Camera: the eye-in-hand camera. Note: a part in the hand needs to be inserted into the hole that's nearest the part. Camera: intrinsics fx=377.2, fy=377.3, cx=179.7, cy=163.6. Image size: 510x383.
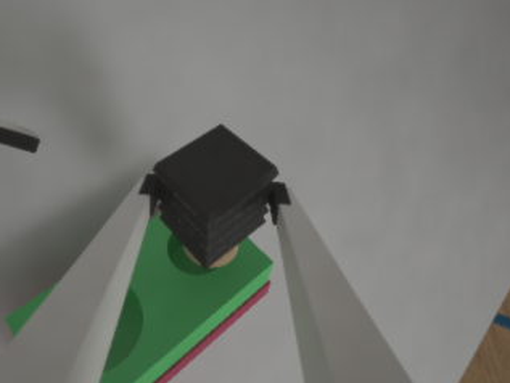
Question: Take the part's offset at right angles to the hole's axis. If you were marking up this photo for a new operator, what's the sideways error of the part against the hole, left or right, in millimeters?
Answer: Right, 6.2 mm

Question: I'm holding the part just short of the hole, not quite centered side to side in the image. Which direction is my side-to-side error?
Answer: Rightward.

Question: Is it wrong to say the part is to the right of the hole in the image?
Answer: No

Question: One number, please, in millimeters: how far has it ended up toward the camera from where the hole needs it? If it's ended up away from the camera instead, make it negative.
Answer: +2.4 mm
